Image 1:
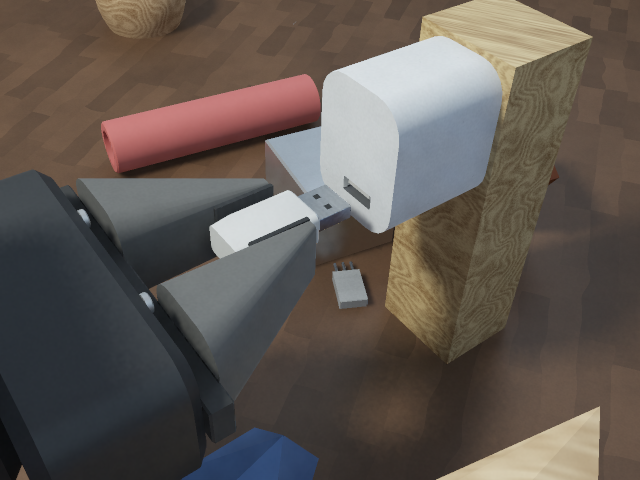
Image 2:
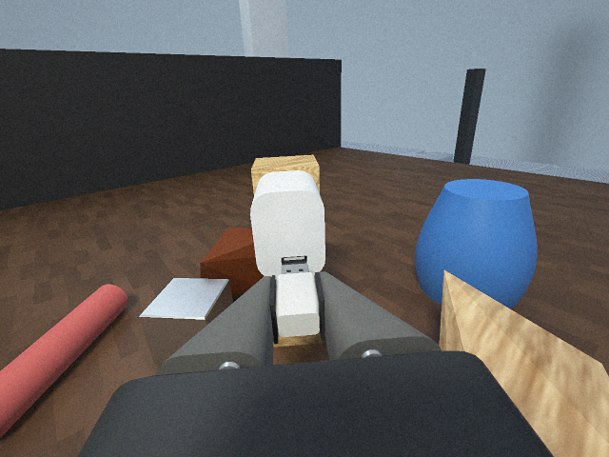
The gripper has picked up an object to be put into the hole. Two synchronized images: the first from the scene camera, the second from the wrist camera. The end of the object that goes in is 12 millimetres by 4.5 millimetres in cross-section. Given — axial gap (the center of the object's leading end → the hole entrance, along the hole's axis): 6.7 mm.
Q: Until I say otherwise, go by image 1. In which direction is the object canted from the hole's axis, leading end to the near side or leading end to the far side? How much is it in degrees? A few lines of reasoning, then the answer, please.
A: Leading end at (338, 200)
30 mm back along its center line: (248, 240)
If it were straight, that would be at (248, 240)
The difference has a component of 0.0 px to the far side
At about 1.41 px/mm, that's 0.0 / 1.41 = 0.0 mm
Its tail end leans asin(0.0 / 30) = 0° that way
So: 0°
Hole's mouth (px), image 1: (356, 192)
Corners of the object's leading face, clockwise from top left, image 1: (325, 183), (351, 205), (350, 217), (325, 195)
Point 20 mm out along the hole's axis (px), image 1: (299, 217)
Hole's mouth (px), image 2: (294, 261)
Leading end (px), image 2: (294, 268)
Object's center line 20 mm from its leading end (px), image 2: (296, 294)
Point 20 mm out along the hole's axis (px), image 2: (296, 285)
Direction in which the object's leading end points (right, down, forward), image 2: [-0.06, -0.40, 0.91]
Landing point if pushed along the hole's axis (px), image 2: (294, 260)
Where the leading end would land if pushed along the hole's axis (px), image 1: (356, 192)
